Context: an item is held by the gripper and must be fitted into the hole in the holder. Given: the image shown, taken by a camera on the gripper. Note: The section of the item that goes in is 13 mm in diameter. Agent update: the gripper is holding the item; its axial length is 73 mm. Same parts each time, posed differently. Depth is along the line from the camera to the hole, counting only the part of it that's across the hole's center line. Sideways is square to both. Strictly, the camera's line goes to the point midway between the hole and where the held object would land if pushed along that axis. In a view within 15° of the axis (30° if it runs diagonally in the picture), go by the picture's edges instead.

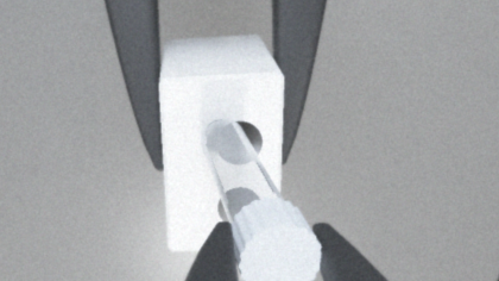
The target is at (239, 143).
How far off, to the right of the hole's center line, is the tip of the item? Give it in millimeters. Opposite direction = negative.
-5

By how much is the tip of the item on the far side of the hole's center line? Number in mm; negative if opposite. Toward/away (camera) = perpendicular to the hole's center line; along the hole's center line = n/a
-3

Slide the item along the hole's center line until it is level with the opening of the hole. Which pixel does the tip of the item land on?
(221, 138)

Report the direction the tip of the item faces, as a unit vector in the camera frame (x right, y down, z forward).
[-0.05, -0.45, 0.89]

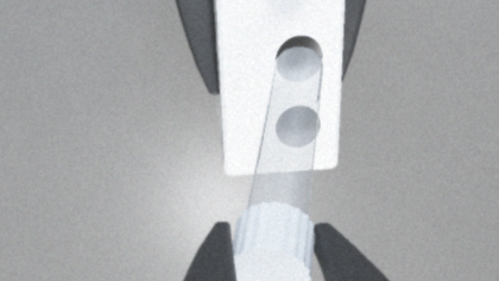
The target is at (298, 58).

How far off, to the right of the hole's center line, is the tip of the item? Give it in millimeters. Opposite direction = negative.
-1

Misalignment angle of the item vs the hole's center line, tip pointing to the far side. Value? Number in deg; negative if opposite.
-8.8

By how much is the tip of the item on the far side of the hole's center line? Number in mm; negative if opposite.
-3

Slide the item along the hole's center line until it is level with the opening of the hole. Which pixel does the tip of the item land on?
(290, 51)

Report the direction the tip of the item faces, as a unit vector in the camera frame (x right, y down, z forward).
[0.24, -0.73, 0.64]

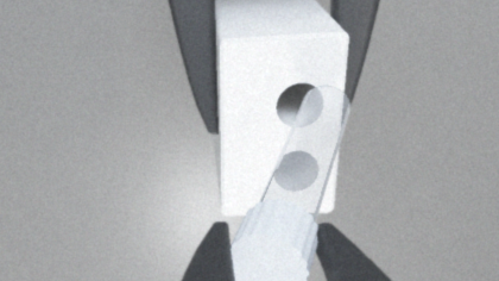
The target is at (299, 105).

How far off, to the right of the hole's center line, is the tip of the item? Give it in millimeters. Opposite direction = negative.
6

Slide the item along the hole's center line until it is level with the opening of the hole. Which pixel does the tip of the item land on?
(321, 97)

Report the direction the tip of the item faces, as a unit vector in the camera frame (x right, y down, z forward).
[0.37, -0.58, 0.73]

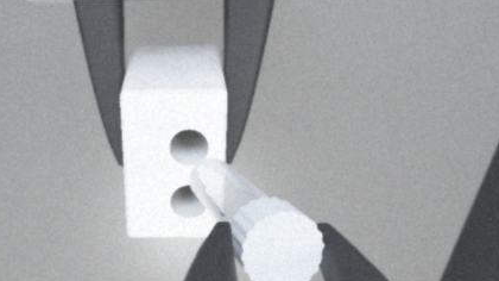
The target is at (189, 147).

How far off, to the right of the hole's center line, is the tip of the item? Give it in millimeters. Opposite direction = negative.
6

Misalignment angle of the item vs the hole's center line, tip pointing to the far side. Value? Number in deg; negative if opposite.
13.7

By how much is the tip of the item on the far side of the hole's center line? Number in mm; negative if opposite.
-2

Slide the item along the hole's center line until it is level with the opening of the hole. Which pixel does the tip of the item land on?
(206, 140)

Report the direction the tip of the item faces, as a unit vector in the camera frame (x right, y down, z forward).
[-0.09, -0.27, 0.96]

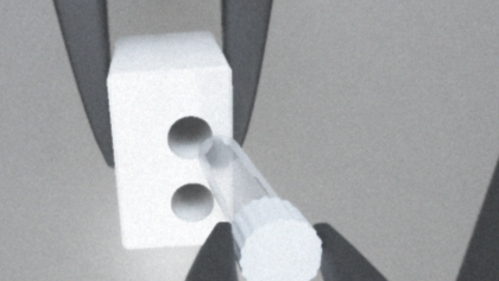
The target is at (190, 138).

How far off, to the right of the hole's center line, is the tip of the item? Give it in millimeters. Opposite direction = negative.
7

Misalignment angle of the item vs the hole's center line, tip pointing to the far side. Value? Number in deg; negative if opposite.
3.5

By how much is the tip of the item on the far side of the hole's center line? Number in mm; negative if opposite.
7

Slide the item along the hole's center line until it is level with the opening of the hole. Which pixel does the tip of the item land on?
(218, 154)

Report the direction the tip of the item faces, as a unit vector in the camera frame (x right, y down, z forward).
[-0.06, -0.38, 0.92]
